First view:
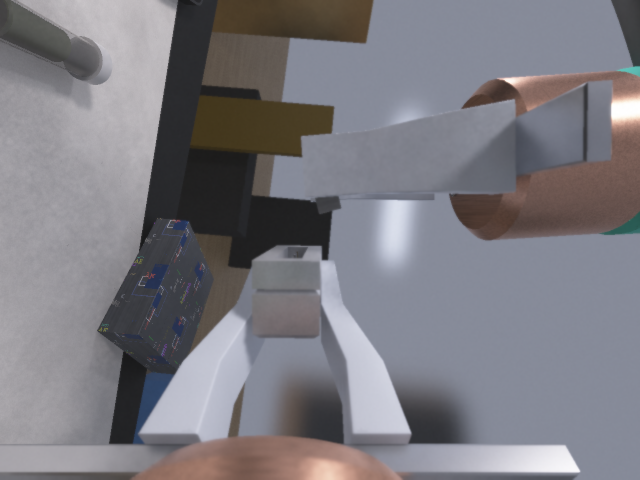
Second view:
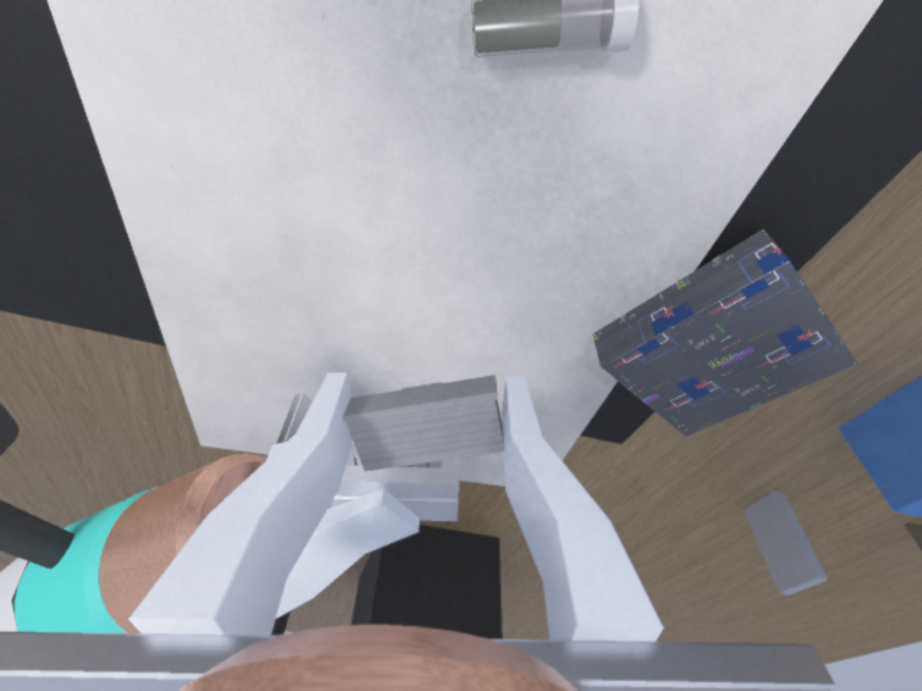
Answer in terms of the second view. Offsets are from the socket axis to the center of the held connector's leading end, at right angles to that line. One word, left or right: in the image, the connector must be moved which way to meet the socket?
left
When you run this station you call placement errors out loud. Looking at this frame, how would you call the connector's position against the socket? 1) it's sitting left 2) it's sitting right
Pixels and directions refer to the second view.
2
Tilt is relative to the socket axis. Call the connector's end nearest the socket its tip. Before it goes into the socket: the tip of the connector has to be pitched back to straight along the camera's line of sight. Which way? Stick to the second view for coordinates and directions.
Away from the lens
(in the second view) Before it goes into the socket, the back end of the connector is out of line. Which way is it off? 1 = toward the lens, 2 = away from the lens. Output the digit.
2
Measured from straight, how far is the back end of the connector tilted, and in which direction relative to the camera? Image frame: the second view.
17.0°, away from the camera
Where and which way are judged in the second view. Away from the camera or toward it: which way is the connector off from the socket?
toward
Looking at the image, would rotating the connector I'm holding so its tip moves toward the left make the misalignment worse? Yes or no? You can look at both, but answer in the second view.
No
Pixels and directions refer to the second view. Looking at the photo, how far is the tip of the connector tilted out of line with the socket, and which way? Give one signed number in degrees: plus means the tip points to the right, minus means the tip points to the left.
10.2°
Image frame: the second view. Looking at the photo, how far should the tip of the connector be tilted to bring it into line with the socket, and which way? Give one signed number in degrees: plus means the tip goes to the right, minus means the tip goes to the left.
-10.2°
